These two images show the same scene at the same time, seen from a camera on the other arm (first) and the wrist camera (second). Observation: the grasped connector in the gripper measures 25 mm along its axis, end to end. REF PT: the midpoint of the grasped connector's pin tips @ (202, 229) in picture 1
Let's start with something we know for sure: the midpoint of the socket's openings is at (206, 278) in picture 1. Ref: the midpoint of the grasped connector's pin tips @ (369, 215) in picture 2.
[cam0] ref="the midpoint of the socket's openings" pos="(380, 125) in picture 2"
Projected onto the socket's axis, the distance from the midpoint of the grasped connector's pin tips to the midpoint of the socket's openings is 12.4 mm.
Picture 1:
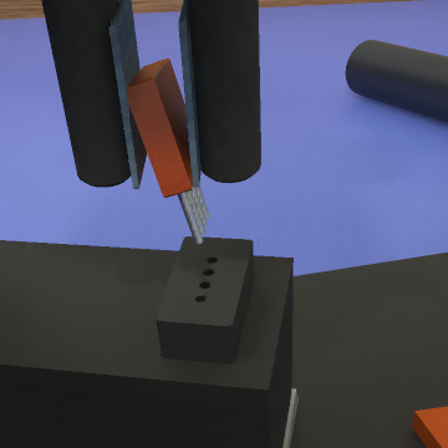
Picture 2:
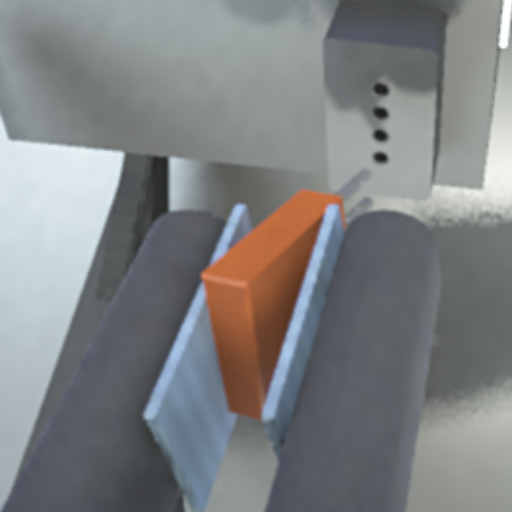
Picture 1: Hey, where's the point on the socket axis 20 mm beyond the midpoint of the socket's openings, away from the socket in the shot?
(197, 177)
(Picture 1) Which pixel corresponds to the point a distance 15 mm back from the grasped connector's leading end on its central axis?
(171, 139)
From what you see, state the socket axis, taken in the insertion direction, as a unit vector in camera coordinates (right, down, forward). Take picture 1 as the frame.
[0.09, 0.71, 0.70]
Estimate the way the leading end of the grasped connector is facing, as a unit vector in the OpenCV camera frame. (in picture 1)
[0.33, 0.83, 0.45]
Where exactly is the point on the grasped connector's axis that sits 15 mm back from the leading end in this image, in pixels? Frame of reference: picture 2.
(297, 288)
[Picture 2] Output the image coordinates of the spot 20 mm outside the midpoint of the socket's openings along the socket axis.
(347, 245)
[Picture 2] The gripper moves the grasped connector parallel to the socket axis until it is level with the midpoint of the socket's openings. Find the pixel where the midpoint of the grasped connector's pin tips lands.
(387, 145)
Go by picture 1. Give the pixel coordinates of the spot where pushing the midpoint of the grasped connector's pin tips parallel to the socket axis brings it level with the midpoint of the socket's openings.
(208, 289)
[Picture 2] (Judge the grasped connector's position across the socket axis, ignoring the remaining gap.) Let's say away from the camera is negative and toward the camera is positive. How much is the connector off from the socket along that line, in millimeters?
-2.8 mm
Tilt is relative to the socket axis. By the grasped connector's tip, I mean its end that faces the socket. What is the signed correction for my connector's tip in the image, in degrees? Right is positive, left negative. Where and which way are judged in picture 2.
-19.4°
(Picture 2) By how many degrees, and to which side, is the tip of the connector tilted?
19.4° to the right
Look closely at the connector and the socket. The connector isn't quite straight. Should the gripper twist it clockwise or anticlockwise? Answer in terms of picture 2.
clockwise
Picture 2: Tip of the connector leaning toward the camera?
No
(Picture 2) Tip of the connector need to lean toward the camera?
Yes
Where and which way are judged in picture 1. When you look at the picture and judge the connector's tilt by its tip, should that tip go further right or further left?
The tip should go further left.
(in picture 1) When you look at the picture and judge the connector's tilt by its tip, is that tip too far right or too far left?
The tip is too far right.
